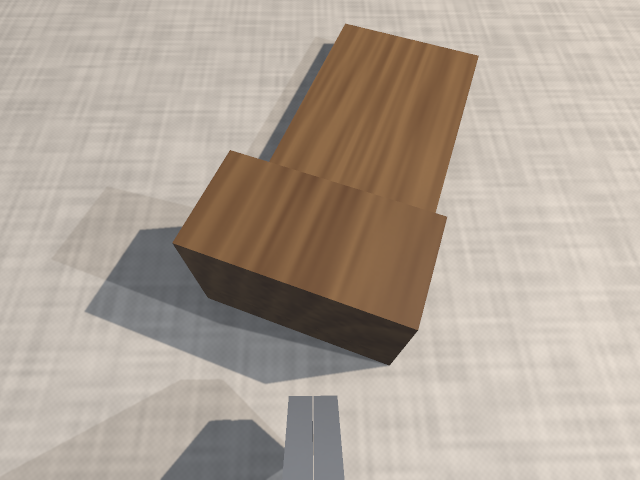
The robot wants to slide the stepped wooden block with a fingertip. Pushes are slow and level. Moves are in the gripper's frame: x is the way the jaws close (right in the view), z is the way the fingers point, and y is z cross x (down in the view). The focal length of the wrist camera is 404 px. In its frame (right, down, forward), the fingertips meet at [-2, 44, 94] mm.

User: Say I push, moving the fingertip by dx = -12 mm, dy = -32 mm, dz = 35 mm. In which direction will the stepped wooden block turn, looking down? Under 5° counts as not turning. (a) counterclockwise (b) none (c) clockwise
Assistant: c

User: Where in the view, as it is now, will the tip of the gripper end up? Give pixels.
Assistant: [271, 247]

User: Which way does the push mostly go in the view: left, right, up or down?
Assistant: up
